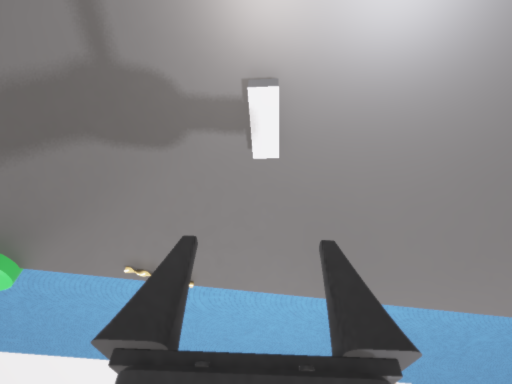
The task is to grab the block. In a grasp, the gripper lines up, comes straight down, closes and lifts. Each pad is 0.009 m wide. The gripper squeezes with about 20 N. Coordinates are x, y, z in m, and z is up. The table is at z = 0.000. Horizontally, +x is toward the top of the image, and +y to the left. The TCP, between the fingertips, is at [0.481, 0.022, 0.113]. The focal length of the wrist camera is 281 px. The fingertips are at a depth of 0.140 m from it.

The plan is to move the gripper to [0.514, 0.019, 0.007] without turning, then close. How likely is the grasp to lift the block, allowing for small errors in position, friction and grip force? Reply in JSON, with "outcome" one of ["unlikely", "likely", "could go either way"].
{"outcome": "likely"}

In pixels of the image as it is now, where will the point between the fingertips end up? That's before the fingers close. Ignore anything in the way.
[267, 86]

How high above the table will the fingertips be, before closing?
0.007 m

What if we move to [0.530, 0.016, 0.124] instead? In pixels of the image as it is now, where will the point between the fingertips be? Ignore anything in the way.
[277, 185]

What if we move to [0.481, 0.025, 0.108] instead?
[253, 233]

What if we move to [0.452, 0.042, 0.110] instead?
[224, 266]

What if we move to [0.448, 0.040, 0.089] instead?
[232, 241]

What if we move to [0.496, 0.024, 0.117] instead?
[255, 228]

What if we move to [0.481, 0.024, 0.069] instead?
[257, 182]

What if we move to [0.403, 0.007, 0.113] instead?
[279, 310]

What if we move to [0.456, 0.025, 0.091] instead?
[254, 237]
